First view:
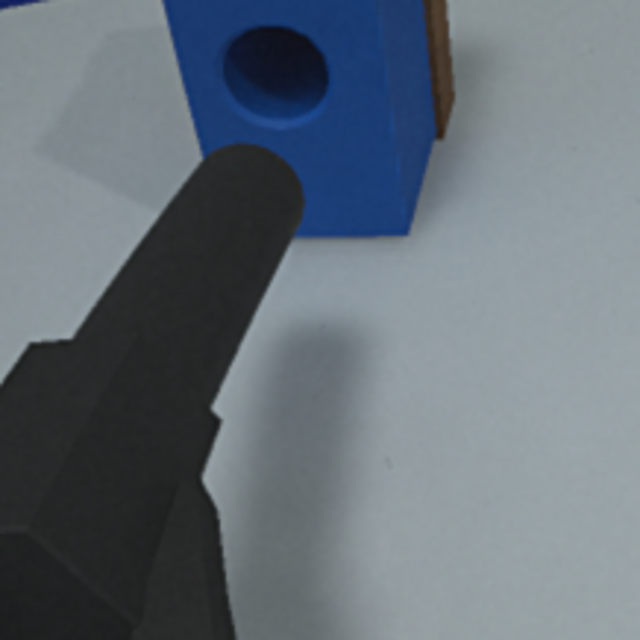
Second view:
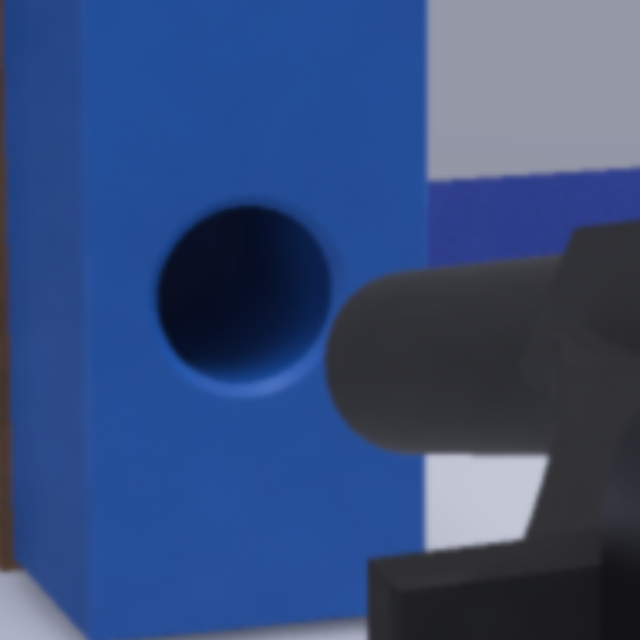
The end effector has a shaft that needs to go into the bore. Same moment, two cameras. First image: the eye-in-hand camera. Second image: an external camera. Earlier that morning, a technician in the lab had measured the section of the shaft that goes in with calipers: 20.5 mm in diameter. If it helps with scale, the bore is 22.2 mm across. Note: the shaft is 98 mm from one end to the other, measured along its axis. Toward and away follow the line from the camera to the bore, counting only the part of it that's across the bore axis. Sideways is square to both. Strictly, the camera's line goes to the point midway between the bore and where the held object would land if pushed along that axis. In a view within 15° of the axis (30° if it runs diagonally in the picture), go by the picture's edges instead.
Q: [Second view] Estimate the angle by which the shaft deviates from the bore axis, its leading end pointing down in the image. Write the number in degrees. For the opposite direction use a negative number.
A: +13
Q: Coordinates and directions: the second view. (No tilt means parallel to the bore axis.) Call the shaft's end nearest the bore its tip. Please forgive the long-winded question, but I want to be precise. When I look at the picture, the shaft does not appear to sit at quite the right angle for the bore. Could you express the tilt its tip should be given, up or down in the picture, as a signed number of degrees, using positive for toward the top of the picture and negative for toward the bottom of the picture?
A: +13°
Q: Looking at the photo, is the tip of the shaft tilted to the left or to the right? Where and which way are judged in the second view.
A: To the left.
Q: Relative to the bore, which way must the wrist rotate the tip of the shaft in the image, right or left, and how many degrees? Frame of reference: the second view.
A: Right, 3 degrees
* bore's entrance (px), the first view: [273, 77]
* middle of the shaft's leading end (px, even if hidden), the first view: [249, 194]
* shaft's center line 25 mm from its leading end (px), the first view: [206, 263]
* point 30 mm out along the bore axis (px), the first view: [229, 163]
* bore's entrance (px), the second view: [248, 297]
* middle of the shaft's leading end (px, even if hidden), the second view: [404, 362]
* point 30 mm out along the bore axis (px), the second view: [324, 346]
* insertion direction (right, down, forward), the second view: [-0.38, -0.18, 0.91]
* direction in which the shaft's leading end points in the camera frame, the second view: [-0.42, 0.04, 0.91]
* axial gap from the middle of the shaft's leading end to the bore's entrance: 39 mm
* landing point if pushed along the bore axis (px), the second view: [299, 297]
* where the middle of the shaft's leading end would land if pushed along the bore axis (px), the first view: [304, 77]
